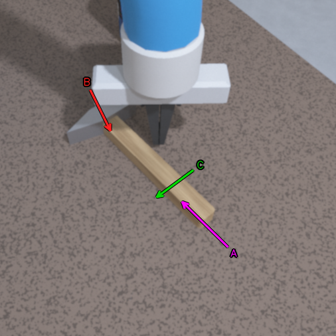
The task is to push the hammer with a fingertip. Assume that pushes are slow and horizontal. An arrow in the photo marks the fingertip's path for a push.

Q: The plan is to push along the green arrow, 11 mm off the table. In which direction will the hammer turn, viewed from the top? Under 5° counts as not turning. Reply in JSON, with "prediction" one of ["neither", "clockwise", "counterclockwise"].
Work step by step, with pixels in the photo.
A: The push goes from (192, 170) to (157, 196).
In the photo, it goes mostly left.
The center of mass is at (111, 121).
The push's line passes below the center of mass.
Pushing left, below the center of mass, turns it clockwise.
Answer: {"prediction": "clockwise"}
